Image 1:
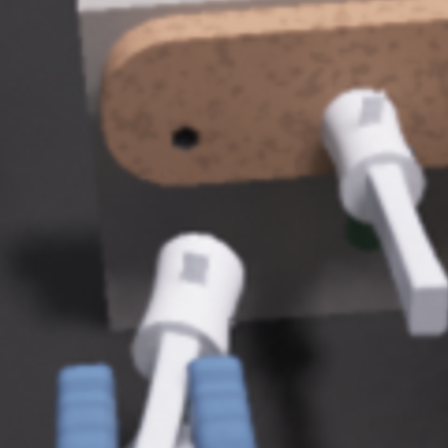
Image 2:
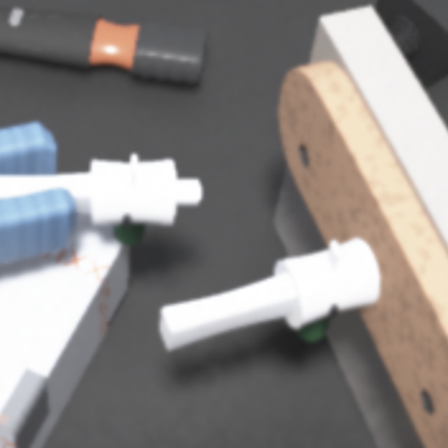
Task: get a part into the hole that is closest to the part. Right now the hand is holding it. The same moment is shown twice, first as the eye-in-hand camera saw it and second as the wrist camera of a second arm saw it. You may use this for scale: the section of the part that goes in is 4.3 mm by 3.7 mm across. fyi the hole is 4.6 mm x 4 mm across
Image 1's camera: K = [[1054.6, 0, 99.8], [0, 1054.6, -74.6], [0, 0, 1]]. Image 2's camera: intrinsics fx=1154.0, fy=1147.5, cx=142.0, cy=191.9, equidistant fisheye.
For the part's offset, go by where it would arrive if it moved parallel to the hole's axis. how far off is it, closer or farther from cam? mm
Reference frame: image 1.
farther, 2.1 mm
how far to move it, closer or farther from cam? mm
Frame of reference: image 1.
closer, 2.1 mm
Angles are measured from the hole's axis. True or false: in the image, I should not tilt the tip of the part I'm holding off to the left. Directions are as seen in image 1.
False
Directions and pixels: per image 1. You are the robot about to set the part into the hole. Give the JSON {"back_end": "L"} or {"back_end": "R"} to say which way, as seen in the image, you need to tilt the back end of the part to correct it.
{"back_end": "R"}
